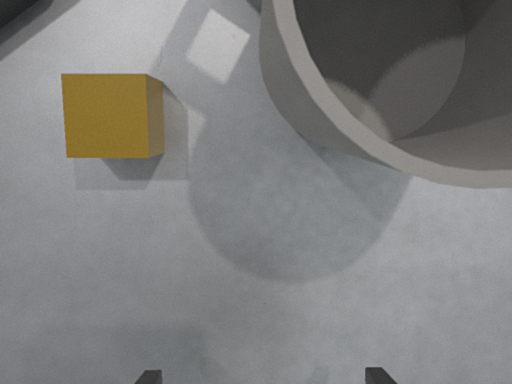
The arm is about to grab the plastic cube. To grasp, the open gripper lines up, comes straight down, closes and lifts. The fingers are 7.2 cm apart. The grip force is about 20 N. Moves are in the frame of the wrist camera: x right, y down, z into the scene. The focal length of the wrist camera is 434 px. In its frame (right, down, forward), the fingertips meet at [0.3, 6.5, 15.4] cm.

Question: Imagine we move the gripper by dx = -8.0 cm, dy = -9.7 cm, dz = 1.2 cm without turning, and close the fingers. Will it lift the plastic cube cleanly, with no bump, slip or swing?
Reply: No

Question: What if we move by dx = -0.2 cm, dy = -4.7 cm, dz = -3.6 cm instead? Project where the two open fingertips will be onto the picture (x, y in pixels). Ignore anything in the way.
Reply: [127, 259] and [391, 256]

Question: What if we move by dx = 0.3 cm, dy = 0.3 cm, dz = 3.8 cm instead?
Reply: [187, 347] and [349, 345]

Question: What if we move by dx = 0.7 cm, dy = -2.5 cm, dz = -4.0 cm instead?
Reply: [155, 347] and [429, 344]

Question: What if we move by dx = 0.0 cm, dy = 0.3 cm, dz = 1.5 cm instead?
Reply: [170, 367] and [355, 365]
